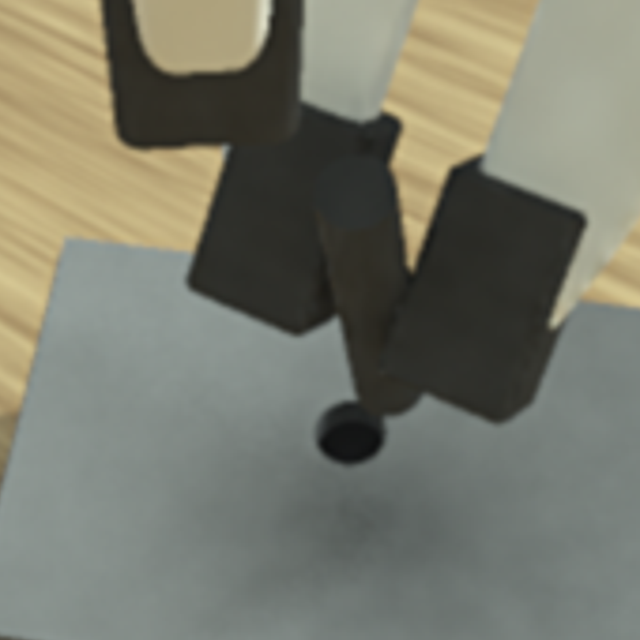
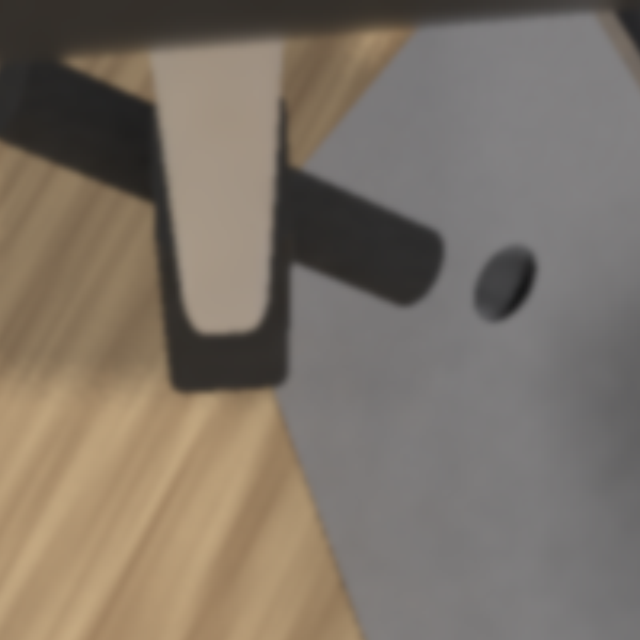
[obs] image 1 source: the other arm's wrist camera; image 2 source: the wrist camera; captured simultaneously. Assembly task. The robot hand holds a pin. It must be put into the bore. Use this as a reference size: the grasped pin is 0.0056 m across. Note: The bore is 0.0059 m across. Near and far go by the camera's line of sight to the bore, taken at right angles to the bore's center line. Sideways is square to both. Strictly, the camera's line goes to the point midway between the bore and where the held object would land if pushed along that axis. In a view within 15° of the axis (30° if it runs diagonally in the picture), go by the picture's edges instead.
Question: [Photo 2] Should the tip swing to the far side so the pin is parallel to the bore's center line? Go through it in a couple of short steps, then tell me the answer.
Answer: Tip at [415, 268]
30 mm back along its center line: [48, 109]
If it were straight, that would be at [65, 97]
The difference has a component of 12.2 px to the far side
At about 7.71 px/mm, that's 12.2 / 7.71 = 1.6 mm
Its tail end leans asin(1.6 / 30) = 3° that way, so its tip points to the near side
Answer: yes

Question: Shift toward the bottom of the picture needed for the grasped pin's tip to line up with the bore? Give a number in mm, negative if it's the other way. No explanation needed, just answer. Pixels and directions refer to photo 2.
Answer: -1.7

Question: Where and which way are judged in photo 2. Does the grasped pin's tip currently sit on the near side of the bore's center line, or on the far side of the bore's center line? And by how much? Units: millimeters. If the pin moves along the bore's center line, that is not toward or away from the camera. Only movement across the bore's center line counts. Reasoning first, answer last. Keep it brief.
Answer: Photo 2: tip at [415, 268], bore at [504, 283]
Photo 1: tip at [389, 384], bore at [350, 432]
Let g be the gap along the axis, d the offset away from photo 2's camera, and s the offset downward in photo 2
s ≈ 1.7 mm
In photo 2 it looks 5.9 mm out along the axis: 0.74 g + 0.68 d - 0.01 s = 5.9
In photo 1 it looks 3.3 mm across the axis (right is positive): -0.98 d + 0.18 s = 3.3
Solving: g = 10.8 mm, d = -3.1 mm
Answer: near side, 3.1 mm

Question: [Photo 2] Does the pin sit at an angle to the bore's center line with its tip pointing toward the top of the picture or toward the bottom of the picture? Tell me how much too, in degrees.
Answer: up, 2°
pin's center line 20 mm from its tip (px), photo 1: [370, 276]
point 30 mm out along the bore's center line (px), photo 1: [334, 260]
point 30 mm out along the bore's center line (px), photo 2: [193, 128]
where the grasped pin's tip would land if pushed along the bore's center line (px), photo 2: [518, 317]
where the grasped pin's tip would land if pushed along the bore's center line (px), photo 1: [392, 441]
